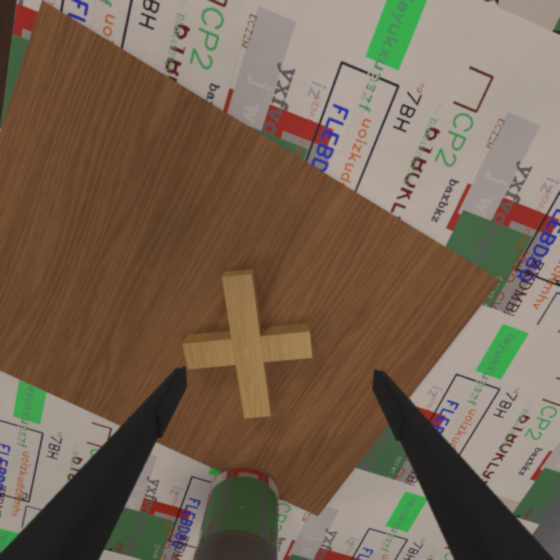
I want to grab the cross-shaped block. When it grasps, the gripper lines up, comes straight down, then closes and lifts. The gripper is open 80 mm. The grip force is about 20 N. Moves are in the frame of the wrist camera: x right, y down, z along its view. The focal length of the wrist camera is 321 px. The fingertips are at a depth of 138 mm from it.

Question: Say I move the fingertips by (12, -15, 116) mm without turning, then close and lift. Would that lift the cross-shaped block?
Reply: No

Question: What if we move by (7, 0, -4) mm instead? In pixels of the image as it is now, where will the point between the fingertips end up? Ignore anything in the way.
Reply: (295, 381)

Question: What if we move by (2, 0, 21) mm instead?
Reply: (284, 364)
